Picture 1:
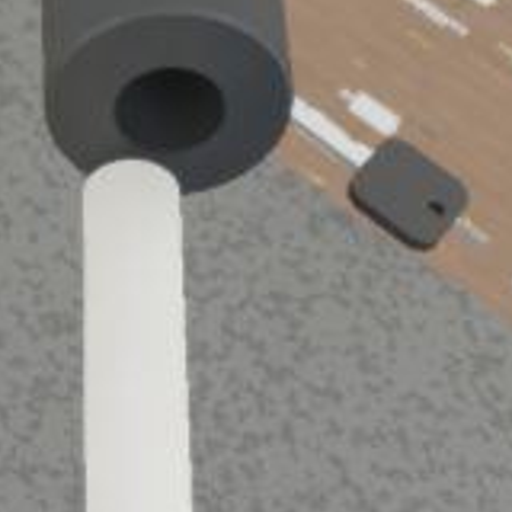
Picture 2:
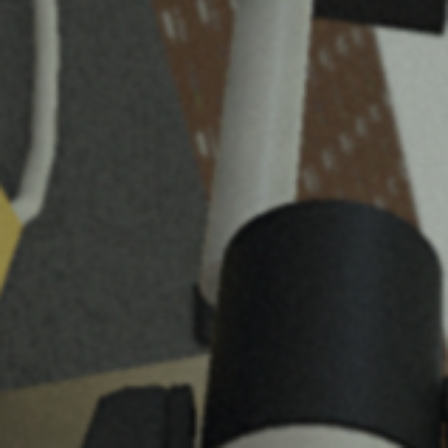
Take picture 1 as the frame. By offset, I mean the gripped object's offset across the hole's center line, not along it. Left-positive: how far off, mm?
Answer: 3 mm
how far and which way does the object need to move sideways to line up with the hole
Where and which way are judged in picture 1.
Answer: 3 mm right
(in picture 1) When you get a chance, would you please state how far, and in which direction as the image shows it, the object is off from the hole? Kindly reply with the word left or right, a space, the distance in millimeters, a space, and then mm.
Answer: left 3 mm
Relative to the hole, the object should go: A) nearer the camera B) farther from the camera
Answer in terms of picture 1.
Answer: A
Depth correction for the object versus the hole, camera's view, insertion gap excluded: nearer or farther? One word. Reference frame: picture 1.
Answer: nearer
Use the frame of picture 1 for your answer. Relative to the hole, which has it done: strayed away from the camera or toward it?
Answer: away
